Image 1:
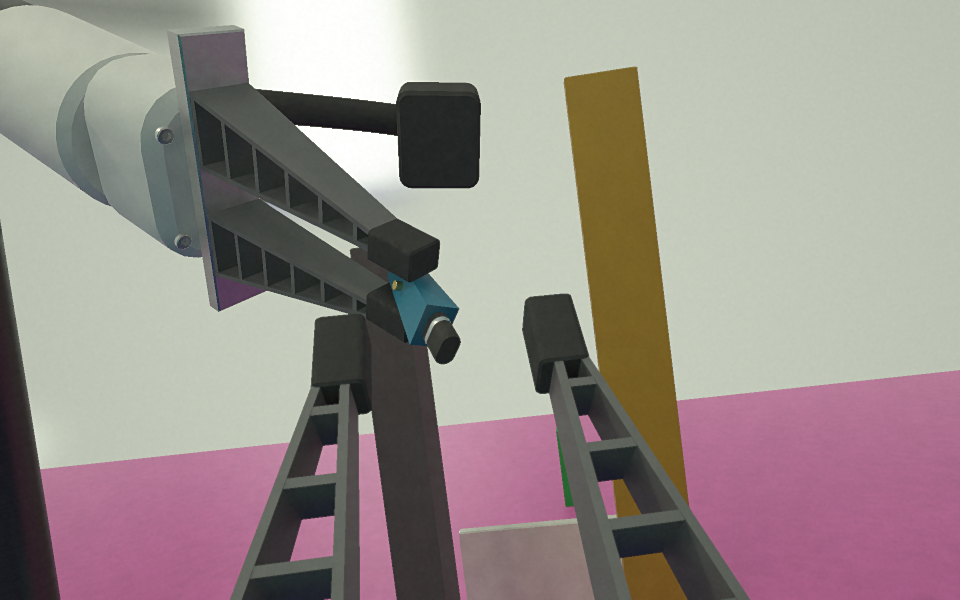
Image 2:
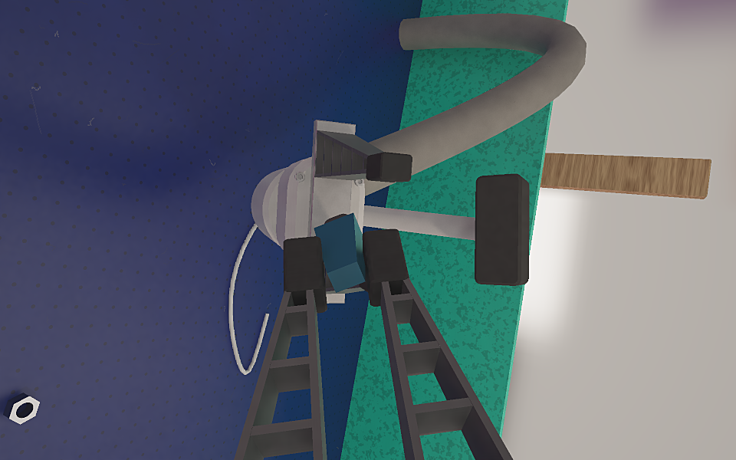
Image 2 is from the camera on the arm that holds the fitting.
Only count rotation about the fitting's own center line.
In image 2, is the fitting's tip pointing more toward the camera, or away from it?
away

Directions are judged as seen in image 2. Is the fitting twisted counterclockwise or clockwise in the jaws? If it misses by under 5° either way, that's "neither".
counterclockwise
